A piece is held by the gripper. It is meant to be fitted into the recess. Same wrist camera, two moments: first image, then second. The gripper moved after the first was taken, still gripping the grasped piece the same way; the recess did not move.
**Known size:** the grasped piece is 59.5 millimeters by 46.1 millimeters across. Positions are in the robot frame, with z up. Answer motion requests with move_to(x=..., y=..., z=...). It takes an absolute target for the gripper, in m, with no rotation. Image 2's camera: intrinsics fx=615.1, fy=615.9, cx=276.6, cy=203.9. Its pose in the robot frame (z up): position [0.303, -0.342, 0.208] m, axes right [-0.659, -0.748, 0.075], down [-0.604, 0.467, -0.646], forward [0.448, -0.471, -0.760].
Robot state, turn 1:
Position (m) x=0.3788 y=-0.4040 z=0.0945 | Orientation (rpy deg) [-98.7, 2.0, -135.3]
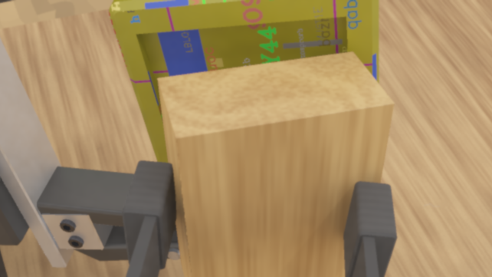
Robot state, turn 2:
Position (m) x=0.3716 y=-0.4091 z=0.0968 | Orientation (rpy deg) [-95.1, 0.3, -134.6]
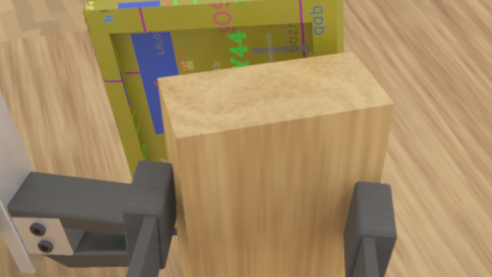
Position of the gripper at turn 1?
x=0.3788 y=-0.4040 z=0.0945

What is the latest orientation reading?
[-95.1, 0.3, -134.6]
